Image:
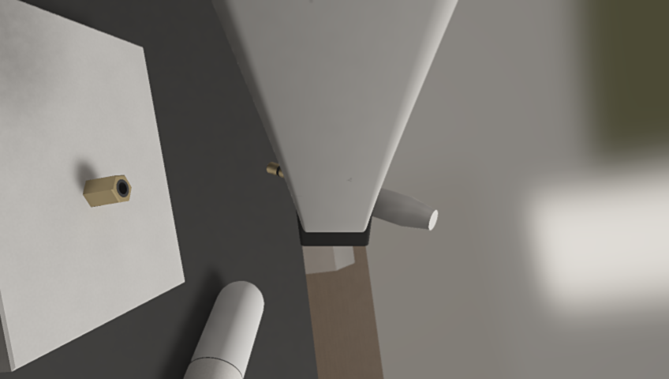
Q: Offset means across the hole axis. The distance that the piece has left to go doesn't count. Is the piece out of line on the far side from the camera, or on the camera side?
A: On the far side from the camera, 1.5 mm.
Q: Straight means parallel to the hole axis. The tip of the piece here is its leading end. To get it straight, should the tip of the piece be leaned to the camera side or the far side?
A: Lean it 22° to the camera side.
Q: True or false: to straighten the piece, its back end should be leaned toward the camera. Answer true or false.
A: false
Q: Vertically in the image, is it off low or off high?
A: Low
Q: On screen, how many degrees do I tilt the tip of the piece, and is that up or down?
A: 21°, down
